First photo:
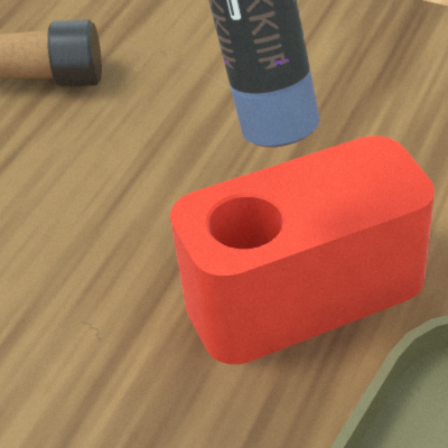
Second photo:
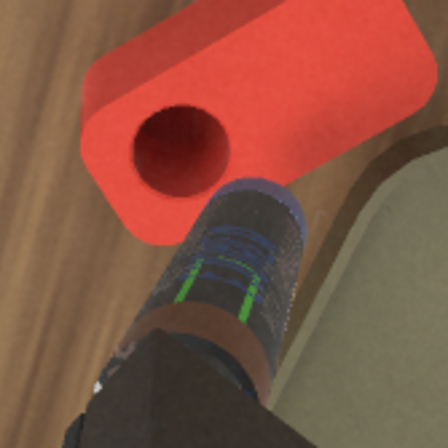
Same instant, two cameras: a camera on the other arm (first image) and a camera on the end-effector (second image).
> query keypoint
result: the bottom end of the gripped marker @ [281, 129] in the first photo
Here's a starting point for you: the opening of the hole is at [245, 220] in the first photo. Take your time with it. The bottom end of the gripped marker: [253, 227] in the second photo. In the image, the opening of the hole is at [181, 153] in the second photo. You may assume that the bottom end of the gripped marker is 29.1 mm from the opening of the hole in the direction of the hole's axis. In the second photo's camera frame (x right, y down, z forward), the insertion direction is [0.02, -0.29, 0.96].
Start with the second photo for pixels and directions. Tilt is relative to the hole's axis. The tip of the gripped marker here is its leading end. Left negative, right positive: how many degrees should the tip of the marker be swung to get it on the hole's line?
-8°

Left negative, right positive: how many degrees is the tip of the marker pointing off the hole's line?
8°

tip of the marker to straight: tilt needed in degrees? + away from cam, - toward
-13°

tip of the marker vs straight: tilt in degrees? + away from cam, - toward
+13°

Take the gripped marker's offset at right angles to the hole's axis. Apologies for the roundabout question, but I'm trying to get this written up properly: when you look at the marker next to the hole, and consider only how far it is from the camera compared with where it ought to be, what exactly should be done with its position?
Move it closer to the camera

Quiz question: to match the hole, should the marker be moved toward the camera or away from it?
Toward it
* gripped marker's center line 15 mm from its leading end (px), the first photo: [266, 62]
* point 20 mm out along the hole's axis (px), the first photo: [239, 154]
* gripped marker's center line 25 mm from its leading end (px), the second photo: [238, 263]
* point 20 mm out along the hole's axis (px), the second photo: [188, 194]
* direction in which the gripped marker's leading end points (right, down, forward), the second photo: [0.20, -0.10, 0.97]
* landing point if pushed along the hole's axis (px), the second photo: [236, 163]
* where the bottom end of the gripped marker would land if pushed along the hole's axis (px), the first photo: [286, 229]

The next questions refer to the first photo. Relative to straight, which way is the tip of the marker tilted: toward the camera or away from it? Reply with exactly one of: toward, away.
toward
